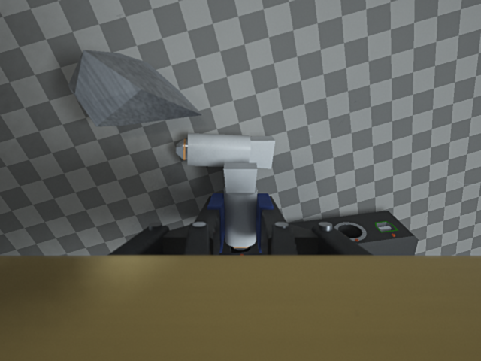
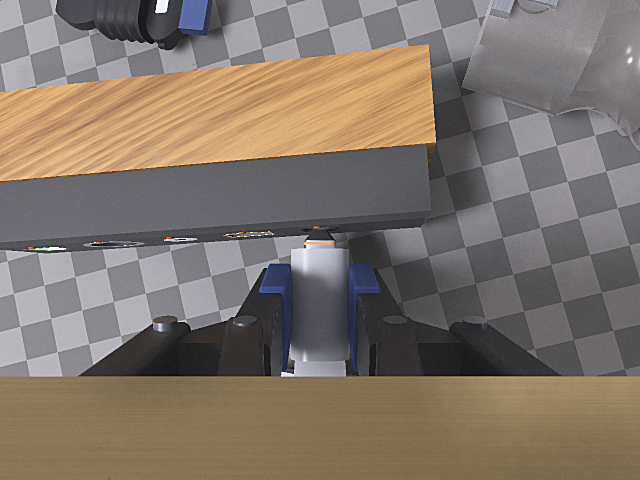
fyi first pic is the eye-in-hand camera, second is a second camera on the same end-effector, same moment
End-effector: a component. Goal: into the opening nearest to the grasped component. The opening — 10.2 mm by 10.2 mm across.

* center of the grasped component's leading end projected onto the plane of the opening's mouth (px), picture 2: [319, 228]
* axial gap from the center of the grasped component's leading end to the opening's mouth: 0 mm
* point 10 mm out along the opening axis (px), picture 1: [238, 231]
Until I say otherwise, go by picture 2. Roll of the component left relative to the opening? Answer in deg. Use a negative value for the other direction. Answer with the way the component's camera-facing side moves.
-8
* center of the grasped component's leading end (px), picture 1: [240, 247]
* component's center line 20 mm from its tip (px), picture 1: [240, 216]
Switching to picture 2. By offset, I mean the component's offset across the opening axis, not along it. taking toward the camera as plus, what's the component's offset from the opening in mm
+2 mm
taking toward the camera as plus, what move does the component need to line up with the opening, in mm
-2 mm
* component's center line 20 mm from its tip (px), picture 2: [319, 300]
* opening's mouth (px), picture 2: [321, 229]
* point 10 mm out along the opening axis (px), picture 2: [323, 264]
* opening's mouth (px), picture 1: [239, 245]
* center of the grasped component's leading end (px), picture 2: [319, 229]
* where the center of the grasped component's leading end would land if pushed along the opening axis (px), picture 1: [240, 248]
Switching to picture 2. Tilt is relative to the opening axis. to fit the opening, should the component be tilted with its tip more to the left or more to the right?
left
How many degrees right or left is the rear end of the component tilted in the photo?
3° left.
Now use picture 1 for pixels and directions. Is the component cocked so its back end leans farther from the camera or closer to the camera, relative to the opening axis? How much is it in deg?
0 deg
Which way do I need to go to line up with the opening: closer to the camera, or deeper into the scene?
Deeper into the scene.
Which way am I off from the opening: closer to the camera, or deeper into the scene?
Closer to the camera.
